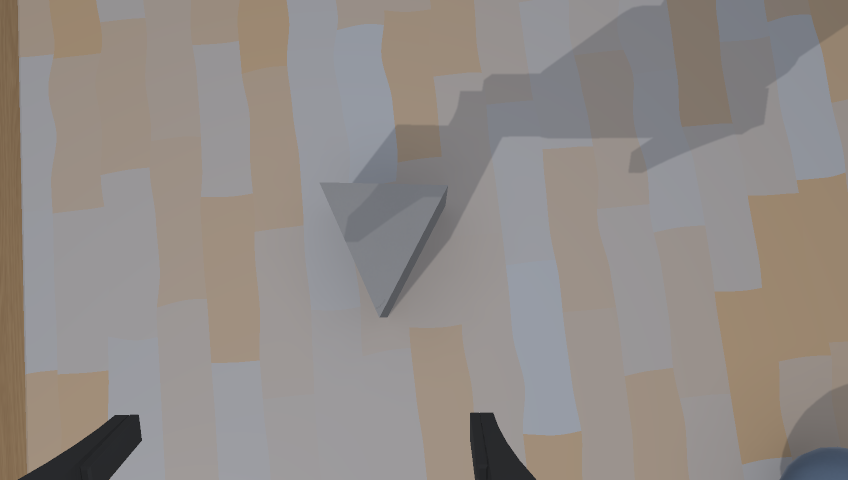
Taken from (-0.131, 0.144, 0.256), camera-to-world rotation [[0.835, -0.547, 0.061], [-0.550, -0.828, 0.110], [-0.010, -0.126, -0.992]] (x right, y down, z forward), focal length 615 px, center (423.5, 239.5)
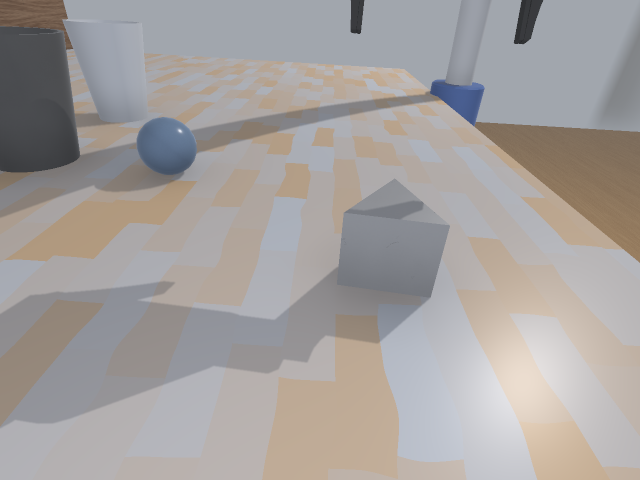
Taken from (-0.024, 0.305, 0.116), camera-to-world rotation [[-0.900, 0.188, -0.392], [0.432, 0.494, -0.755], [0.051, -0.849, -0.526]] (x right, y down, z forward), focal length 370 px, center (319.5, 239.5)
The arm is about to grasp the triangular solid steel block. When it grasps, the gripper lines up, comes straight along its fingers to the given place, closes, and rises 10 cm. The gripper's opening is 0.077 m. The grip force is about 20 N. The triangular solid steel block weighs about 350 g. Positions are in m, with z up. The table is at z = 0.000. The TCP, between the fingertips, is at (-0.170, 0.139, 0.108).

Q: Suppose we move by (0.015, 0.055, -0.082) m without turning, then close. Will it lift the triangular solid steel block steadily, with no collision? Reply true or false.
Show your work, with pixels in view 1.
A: Open fingertips: (202, 240) and (406, 238)
Their height above the table: 0.026 m
Way in: a finger hits the triangular solid steel block at (409, 257).
Answer: false

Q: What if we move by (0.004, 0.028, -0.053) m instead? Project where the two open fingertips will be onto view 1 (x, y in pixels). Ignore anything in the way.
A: (184, 317) and (421, 315)

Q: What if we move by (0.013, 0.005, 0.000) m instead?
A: (179, 379) and (504, 377)
